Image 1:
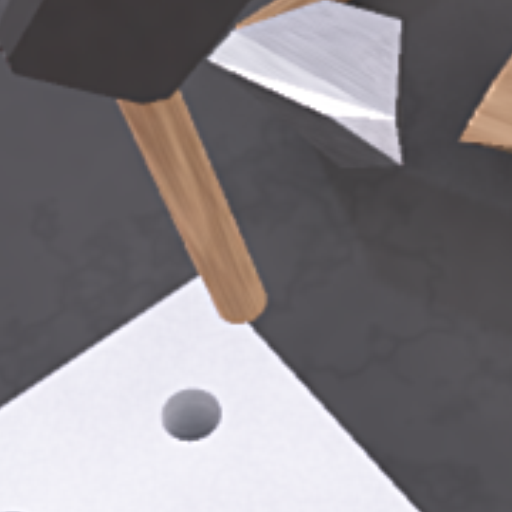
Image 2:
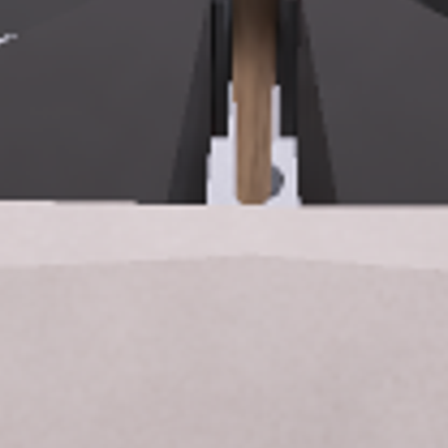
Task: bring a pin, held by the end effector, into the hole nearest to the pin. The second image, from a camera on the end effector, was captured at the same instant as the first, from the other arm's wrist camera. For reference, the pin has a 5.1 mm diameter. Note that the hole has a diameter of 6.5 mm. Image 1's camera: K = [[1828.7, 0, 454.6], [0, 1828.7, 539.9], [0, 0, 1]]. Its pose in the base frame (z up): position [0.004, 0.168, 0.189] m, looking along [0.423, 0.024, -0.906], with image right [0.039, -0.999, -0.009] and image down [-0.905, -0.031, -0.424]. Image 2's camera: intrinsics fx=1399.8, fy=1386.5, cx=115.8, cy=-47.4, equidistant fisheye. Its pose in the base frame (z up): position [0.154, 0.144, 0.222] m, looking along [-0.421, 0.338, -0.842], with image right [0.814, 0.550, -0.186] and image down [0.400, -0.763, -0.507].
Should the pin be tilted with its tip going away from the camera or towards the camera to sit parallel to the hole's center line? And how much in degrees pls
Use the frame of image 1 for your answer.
4.4 degrees away

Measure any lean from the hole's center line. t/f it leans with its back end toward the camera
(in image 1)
false

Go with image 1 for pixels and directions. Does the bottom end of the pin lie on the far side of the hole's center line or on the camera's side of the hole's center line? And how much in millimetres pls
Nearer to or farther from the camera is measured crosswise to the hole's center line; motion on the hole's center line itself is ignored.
1.8 mm to the far side

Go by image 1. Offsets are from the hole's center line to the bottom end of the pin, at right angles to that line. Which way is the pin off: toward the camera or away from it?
Away from the camera, 1.8 mm.

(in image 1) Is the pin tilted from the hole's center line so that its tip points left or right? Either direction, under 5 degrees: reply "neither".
Right

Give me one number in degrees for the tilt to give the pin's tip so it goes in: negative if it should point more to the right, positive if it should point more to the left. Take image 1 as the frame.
+7.4°
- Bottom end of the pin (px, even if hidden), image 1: (242, 306)
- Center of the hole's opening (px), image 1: (191, 414)
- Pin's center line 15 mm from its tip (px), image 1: (201, 213)
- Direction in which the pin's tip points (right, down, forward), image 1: [0.15, 0.45, 0.88]
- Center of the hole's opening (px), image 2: (263, 180)
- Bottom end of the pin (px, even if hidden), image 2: (252, 194)
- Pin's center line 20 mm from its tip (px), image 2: (253, 125)
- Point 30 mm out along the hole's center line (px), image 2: (243, 101)
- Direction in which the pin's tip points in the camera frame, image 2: [0.08, 0.60, 0.80]
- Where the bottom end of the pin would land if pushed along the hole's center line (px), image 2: (262, 228)
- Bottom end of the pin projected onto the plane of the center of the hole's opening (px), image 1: (259, 383)
